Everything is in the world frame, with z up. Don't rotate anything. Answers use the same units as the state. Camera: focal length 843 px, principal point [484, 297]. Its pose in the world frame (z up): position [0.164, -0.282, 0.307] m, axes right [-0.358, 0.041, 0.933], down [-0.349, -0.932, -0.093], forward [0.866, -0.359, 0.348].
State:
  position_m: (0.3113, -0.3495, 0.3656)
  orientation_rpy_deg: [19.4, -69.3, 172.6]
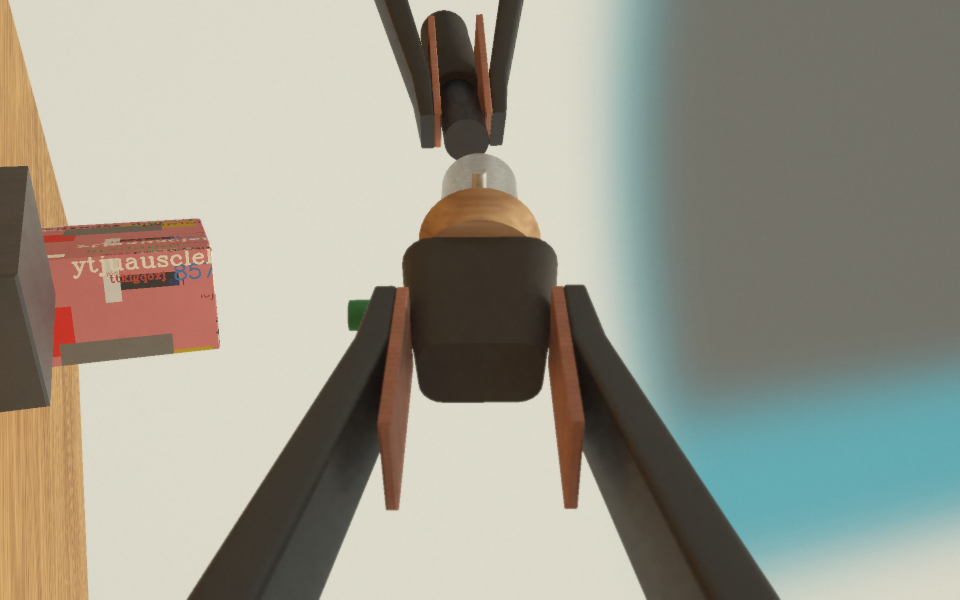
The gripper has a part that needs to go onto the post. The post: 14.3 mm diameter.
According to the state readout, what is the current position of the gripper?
(0.3113, -0.3495, 0.3656)

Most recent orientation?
[19.4, -69.3, 172.6]

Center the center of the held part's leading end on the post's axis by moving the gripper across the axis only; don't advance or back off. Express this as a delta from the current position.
(0.0008, -0.0051, 0.0008)

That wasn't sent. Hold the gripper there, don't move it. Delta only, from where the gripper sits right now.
(0.0000, 0.0000, 0.0000)
